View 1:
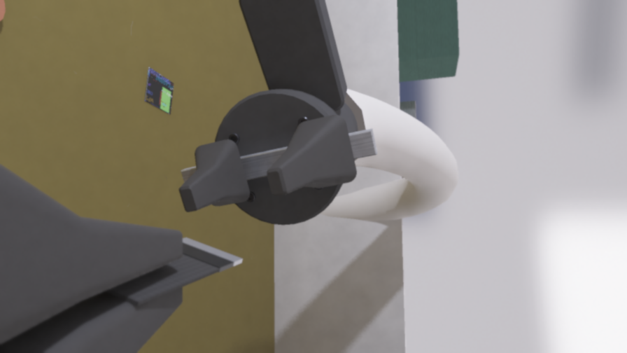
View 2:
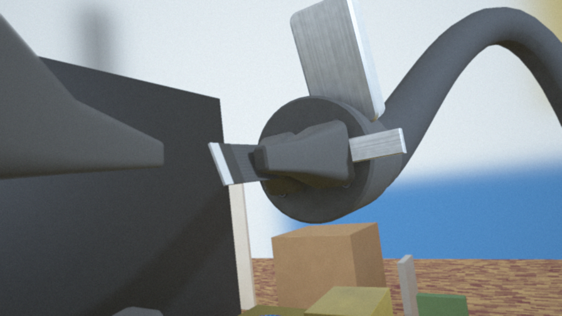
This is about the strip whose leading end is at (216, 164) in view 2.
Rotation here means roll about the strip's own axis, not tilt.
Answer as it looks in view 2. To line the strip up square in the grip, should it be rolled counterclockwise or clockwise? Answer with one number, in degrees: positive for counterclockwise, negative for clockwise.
-16
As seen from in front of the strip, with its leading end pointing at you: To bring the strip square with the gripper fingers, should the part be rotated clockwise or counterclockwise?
clockwise
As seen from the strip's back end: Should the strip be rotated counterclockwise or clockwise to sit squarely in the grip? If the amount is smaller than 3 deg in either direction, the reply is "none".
counterclockwise
